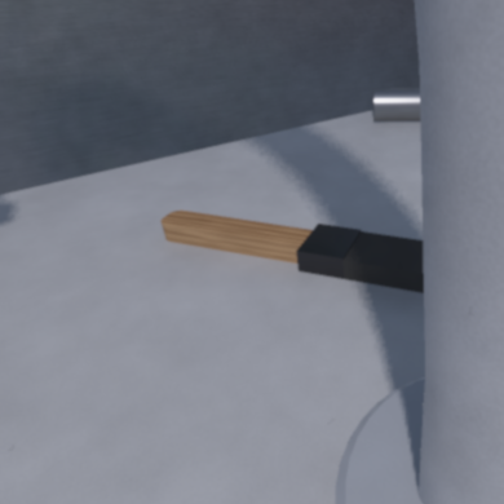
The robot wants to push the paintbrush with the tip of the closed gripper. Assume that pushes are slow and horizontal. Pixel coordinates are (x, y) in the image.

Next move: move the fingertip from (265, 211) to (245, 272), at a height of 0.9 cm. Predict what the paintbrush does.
It slides, and turns counterclockwise by about 35° (seen from above).
